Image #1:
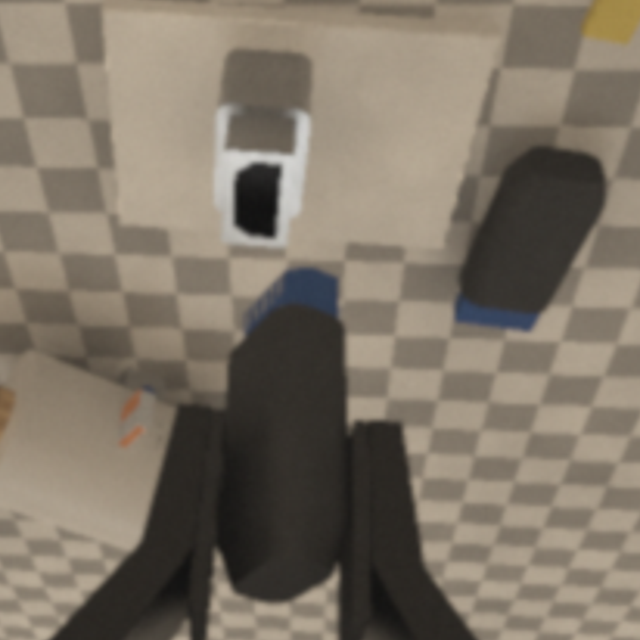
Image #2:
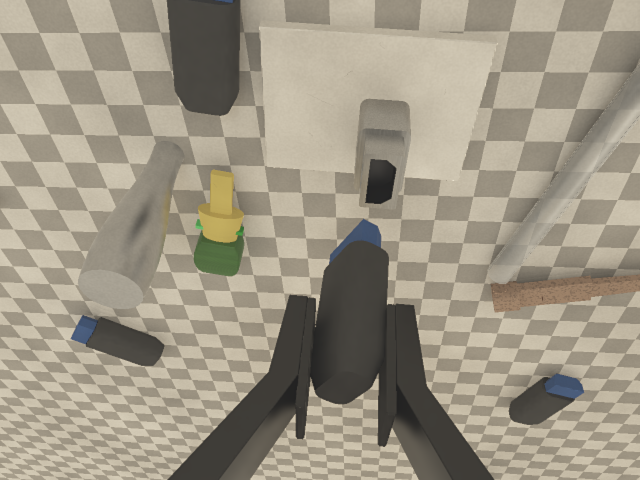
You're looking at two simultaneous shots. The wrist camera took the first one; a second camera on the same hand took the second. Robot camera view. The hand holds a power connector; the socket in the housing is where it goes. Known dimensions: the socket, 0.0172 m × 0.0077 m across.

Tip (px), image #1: [285, 298]
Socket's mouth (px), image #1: [256, 201]
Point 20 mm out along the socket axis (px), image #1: [247, 292]
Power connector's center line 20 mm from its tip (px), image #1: [284, 413]
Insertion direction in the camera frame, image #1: [0.08, -0.76, 0.65]
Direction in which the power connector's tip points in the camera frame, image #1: [0.05, -0.78, 0.62]
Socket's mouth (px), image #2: [380, 182]
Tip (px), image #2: [357, 242]
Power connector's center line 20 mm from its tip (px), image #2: [352, 300]
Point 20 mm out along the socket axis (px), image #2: [380, 232]
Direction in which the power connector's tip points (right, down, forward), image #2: [0.12, -0.71, 0.69]
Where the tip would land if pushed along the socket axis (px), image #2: [360, 186]
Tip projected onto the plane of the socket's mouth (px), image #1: [292, 194]
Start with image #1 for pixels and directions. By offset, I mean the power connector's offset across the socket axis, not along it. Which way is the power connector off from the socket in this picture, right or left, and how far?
Right, 6 mm
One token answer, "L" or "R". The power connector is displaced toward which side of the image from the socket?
R
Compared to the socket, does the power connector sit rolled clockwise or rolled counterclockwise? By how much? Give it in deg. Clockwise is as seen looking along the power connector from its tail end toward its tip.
28 degrees clockwise
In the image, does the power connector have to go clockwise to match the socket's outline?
No.
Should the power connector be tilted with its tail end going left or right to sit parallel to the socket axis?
Left
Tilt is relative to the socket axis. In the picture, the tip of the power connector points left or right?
left
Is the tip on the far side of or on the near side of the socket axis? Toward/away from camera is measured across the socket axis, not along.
Near side
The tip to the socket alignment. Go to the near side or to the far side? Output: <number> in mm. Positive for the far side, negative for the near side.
2
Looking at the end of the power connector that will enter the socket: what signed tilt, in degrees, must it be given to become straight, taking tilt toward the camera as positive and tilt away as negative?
-2°
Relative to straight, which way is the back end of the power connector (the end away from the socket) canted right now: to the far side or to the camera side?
Far side
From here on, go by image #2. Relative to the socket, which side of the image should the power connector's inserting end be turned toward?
Left
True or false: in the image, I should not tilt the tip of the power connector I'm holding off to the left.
False
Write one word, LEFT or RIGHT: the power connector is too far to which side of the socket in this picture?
LEFT
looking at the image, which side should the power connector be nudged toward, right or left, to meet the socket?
right
